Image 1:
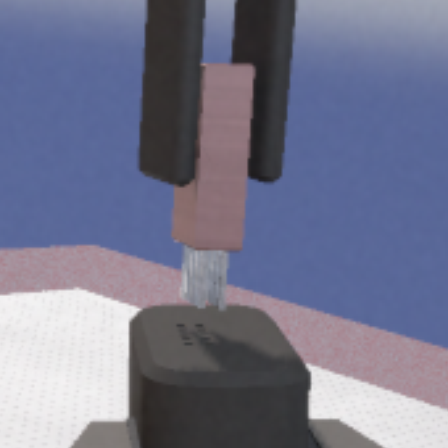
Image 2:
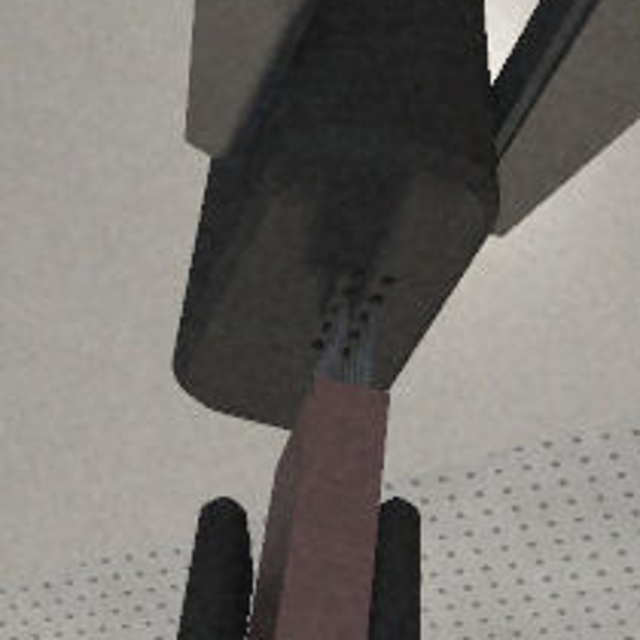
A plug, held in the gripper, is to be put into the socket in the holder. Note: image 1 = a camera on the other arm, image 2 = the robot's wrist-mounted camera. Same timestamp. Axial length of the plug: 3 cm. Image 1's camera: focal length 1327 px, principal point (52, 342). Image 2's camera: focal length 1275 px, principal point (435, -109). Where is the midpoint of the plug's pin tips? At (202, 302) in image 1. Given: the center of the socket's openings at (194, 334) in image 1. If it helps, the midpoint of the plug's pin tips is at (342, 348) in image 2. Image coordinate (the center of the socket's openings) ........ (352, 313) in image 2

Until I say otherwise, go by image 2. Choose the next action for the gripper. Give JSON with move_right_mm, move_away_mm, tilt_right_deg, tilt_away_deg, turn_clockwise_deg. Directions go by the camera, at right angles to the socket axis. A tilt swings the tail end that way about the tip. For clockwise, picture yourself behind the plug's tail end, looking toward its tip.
{"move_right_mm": 0.7, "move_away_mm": 0.6, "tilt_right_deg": 4, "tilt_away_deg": -3, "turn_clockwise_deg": 6}

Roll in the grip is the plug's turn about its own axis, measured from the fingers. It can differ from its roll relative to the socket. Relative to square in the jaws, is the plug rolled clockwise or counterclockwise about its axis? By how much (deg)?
clockwise, 18 degrees

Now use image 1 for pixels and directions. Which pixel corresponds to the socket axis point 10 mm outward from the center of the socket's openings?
(196, 258)

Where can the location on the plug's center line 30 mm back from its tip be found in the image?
(216, 66)

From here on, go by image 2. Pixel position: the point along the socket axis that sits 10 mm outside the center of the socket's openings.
(347, 412)

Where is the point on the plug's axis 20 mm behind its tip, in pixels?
(310, 586)

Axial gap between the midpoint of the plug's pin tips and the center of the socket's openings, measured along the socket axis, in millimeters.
4.3 mm

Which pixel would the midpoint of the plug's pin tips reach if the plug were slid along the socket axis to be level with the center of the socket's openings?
(344, 308)

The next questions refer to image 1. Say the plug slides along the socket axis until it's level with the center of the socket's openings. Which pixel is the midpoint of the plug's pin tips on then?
(201, 334)
